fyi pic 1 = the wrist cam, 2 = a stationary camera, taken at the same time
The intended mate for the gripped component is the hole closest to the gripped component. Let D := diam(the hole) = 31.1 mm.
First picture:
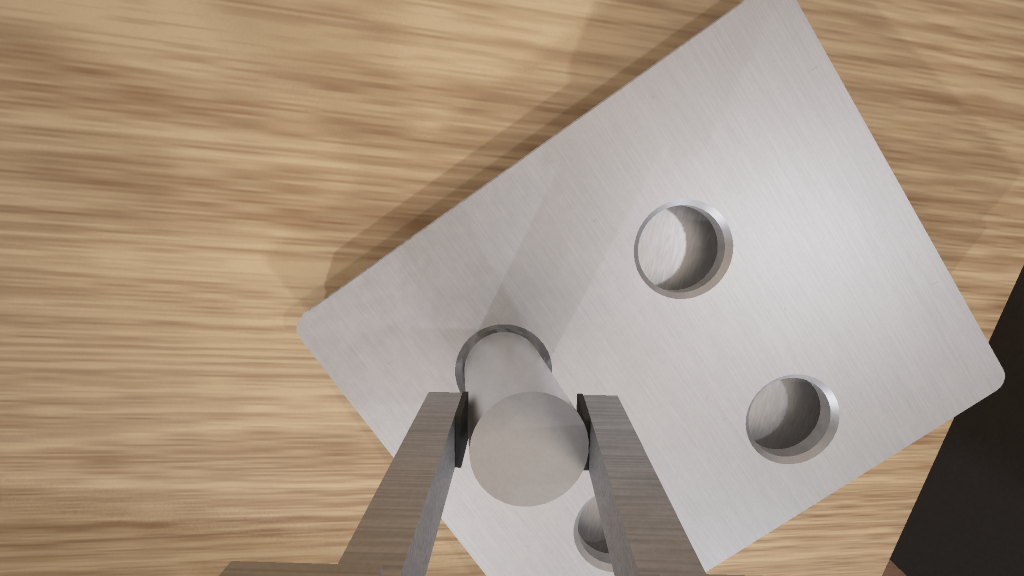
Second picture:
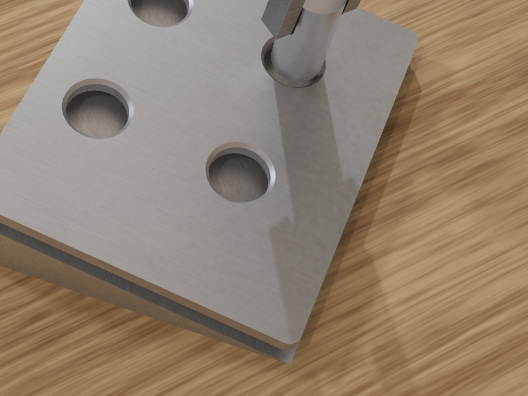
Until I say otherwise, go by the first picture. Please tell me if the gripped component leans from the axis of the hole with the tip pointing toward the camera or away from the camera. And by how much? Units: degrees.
1° away
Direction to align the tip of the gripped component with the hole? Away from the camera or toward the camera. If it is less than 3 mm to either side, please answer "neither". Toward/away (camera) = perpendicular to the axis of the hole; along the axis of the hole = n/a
neither
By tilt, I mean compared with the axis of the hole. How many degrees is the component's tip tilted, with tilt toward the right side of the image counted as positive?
-5°
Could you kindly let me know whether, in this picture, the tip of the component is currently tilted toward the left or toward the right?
The tip is tilted toward the left.
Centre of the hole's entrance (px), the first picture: (503, 371)
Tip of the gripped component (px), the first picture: (503, 370)
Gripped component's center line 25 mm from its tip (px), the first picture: (511, 393)
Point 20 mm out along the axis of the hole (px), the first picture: (503, 391)
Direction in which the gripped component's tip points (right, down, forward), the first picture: [-0.11, -0.12, 0.99]
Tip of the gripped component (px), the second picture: (296, 58)
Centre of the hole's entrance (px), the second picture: (293, 60)
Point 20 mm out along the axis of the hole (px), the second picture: (302, 37)
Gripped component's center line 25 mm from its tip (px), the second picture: (305, 32)
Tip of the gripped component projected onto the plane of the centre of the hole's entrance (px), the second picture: (295, 62)
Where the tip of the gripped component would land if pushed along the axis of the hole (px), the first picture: (503, 367)
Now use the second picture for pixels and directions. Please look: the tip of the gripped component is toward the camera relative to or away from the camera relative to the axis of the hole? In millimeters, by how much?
0.9 mm toward
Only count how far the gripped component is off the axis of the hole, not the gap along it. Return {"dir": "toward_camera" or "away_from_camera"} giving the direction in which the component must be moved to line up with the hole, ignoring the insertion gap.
{"dir": "away_from_camera"}
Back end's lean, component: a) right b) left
b
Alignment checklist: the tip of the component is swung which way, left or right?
right
